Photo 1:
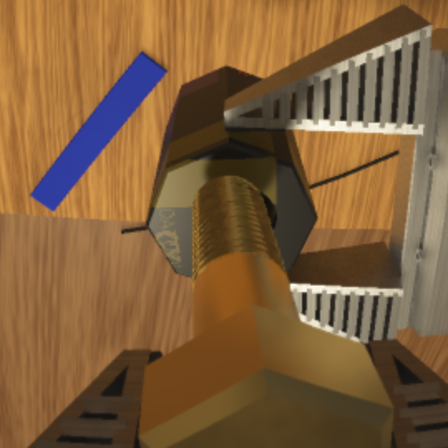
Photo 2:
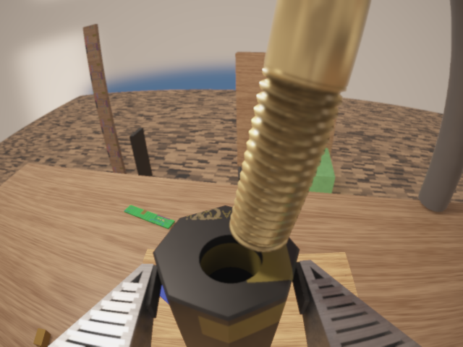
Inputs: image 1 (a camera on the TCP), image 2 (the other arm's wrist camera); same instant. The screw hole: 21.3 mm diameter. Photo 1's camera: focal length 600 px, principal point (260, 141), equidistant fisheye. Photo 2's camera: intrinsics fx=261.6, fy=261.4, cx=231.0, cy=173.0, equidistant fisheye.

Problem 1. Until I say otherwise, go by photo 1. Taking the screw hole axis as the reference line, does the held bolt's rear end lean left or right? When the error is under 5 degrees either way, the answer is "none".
none
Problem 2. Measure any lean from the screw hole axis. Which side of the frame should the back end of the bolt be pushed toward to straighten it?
Left
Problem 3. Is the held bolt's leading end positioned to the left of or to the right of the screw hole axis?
left
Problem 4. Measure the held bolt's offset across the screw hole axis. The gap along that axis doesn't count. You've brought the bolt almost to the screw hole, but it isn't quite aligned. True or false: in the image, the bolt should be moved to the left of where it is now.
False
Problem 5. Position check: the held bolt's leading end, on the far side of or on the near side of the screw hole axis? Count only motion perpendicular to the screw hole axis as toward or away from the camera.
near side
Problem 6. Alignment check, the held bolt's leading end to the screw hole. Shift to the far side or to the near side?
far side
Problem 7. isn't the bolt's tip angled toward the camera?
no
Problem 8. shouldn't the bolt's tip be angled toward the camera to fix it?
yes
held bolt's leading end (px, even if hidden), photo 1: (228, 208)
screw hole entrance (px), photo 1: (240, 218)
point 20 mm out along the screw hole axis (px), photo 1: (243, 257)
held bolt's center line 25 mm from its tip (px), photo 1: (233, 245)
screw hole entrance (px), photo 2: (230, 257)
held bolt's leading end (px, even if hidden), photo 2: (259, 229)
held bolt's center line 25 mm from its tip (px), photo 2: (280, 164)
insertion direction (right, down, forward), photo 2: [0.00, 0.84, 0.54]
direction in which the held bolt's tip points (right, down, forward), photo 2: [-0.16, 0.81, 0.56]
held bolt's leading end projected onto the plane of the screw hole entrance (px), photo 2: (257, 248)
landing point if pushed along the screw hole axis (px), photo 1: (227, 192)
